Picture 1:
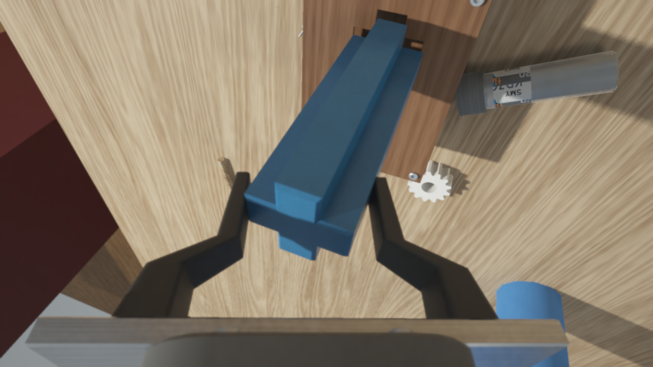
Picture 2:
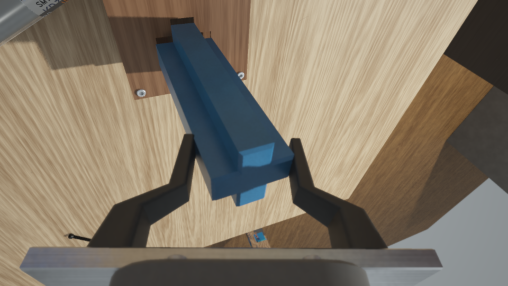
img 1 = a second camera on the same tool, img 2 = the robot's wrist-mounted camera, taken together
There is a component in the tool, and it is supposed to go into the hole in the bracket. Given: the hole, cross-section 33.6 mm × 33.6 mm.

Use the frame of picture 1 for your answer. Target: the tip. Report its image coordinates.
[385, 55]

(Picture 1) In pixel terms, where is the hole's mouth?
[385, 47]

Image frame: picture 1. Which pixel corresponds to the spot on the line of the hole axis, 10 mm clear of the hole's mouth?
[380, 57]

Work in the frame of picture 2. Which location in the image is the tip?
[185, 50]

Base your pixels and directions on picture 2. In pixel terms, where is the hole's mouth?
[185, 45]

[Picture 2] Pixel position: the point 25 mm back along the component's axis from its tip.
[196, 71]

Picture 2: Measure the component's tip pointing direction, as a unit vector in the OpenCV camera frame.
[-0.40, -0.67, 0.62]

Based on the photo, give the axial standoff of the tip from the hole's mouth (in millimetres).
7 mm

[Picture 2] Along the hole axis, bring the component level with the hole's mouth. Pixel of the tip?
[182, 45]

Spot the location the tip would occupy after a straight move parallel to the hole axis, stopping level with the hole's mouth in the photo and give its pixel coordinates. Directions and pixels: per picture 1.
[388, 48]

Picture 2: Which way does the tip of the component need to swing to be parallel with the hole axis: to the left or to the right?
right

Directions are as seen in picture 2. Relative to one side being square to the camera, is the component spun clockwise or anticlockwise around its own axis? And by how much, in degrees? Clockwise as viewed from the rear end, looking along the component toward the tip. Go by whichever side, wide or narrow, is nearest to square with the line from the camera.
clockwise, 21 degrees

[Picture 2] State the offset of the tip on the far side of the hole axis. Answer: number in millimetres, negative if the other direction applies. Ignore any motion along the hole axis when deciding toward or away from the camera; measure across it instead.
-1

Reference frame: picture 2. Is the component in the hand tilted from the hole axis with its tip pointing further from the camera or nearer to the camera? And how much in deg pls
further, 1 degree
